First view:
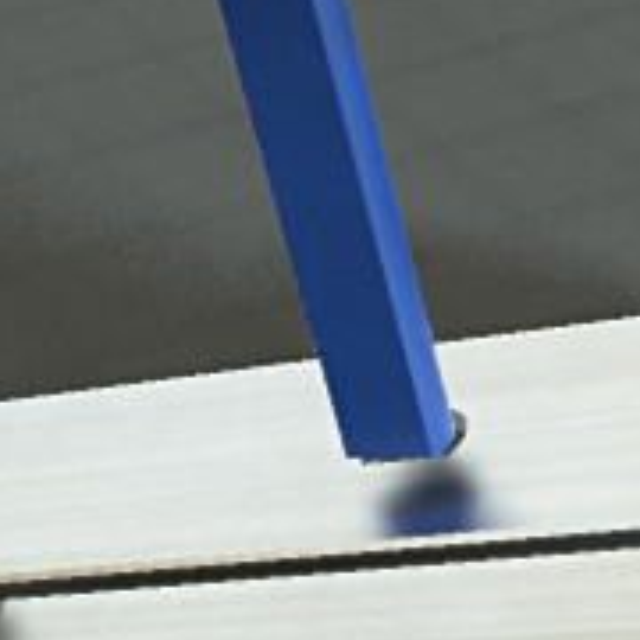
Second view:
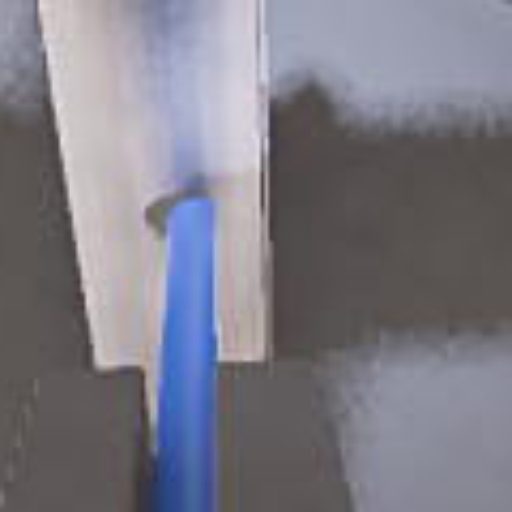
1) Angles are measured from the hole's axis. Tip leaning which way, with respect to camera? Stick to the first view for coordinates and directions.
Away from the camera.

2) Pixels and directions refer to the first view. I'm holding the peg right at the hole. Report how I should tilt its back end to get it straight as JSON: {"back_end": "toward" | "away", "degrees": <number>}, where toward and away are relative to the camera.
{"back_end": "away", "degrees": 2}

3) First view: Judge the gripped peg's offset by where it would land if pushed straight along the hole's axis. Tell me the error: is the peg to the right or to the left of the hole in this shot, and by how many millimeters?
To the left, 0.8 millimeters

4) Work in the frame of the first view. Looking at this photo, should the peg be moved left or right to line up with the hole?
It should be moved right.

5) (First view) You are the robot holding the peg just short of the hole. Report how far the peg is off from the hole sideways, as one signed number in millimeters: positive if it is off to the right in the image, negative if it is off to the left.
-0.8 mm

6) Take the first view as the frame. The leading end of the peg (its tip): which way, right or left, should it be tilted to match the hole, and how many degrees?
Right, 6°

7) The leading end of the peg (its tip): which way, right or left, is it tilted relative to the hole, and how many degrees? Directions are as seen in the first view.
Left, 6°

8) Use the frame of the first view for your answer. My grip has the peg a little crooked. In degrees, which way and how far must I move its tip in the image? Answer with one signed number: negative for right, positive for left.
-6°

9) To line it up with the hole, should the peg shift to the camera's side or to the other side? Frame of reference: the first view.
the other side
